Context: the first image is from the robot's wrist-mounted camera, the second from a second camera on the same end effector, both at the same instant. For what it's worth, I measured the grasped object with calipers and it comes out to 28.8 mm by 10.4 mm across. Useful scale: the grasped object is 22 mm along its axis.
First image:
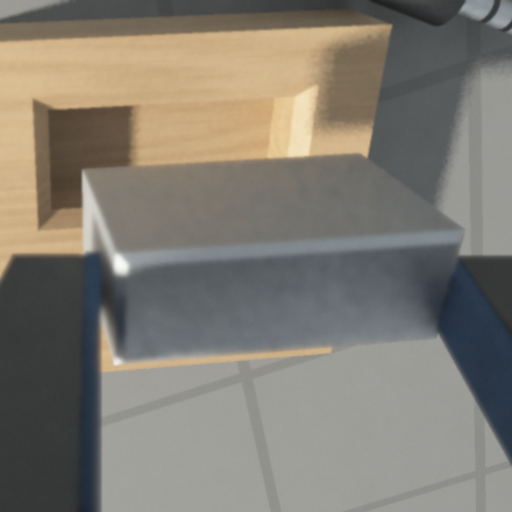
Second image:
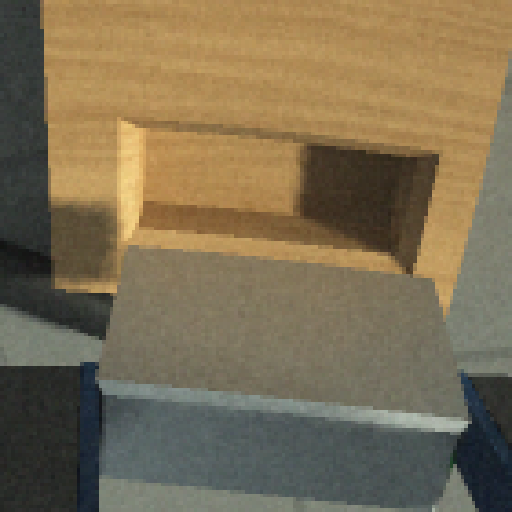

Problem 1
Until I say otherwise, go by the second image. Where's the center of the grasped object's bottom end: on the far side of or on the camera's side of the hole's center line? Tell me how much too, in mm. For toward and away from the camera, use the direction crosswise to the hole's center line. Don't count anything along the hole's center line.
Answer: 1.2 mm to the far side
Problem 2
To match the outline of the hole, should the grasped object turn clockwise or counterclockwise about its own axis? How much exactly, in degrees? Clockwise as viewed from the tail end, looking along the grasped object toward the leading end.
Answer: 0.0°
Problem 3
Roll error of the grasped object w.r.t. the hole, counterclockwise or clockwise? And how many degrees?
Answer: 0.0°
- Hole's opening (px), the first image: [174, 159]
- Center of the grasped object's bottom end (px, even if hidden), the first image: [217, 206]
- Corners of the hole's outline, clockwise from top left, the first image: [49, 113], [301, 100], [287, 200], [52, 215]
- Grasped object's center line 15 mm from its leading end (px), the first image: [263, 268]
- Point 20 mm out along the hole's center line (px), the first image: [218, 219]
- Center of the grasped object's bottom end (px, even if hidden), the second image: [275, 301]
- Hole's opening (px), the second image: [274, 199]
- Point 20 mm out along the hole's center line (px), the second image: [277, 295]
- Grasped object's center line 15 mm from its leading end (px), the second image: [277, 401]
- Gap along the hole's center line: 19.2 mm
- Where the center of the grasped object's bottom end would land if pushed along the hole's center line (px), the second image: [273, 208]
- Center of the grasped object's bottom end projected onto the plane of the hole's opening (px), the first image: [175, 150]
